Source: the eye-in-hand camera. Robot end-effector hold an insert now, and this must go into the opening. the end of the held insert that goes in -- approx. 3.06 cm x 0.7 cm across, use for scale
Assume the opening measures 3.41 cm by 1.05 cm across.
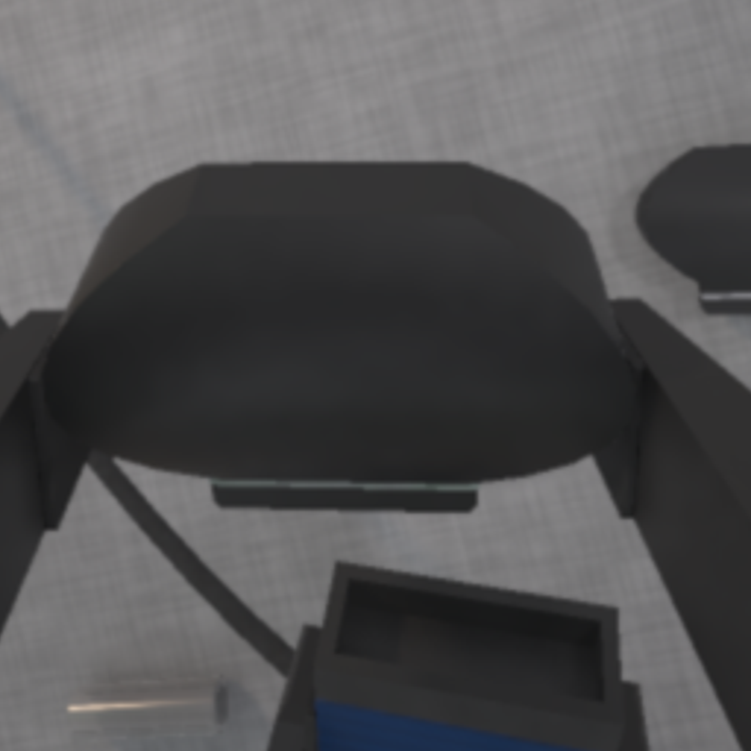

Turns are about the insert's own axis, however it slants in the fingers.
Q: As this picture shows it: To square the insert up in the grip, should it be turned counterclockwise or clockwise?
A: counterclockwise
